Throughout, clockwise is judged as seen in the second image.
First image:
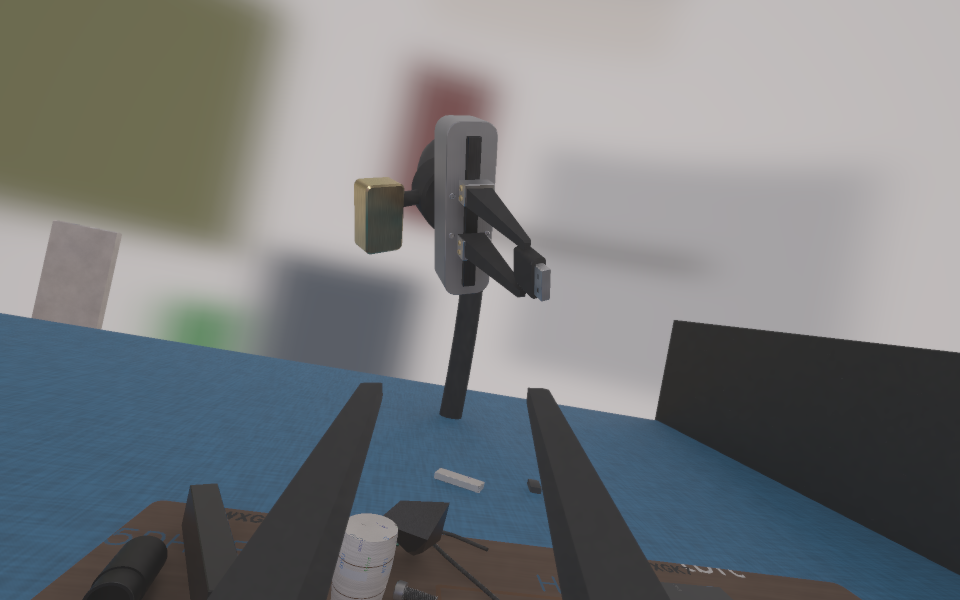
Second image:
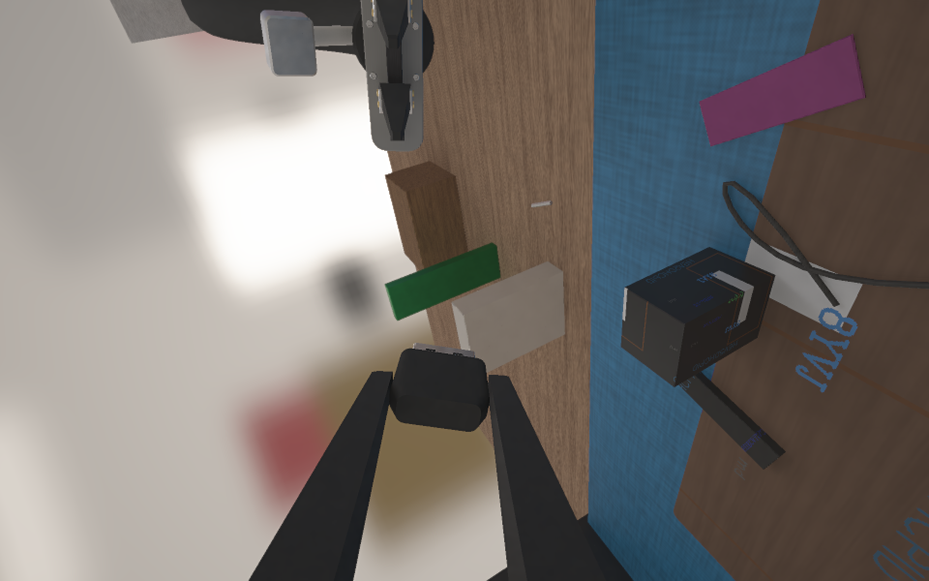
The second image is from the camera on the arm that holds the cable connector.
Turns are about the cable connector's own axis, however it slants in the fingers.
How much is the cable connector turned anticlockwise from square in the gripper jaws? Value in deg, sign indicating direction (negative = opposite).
-6.3
